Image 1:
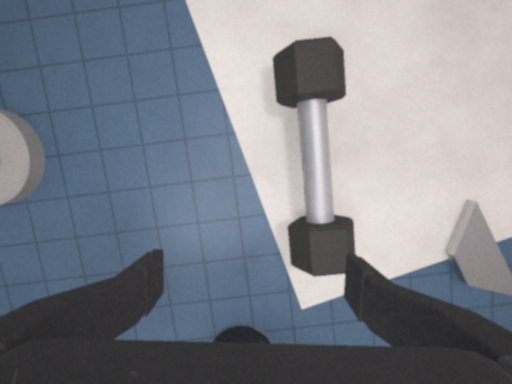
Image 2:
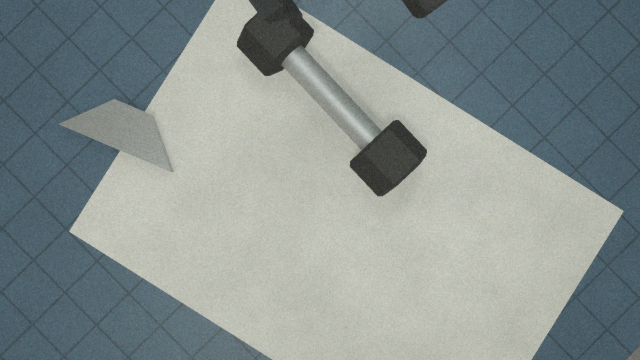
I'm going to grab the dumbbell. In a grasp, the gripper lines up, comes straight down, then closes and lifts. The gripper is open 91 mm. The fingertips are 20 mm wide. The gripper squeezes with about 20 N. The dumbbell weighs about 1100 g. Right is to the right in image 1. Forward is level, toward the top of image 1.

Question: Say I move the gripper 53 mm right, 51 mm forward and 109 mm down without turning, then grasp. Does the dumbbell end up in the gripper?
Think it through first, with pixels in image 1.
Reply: Open fingertips: [263, 163] and [368, 165]
Their height above the table: 19 mm
Way in: clear.
The fingers overlap it by 18 mm from their tips.
Width at the pads: 26 mm
Once gripped, the pads press on it about 5° from head-on.
Weight: about 1100 g
Center of mass: [315, 162], 2 mm horizontally from the middle of where it's gripped
The pads can hold that.
Answer: Yes
